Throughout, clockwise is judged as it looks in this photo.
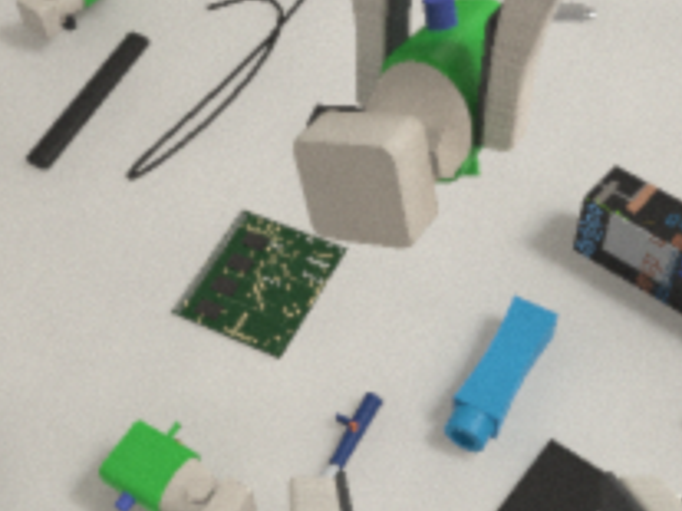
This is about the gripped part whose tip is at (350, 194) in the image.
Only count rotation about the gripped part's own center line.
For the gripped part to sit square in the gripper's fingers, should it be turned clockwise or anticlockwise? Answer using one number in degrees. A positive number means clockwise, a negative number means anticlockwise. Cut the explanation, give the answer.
15
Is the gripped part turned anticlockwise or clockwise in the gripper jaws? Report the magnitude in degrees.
15° anticlockwise
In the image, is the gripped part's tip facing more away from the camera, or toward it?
toward
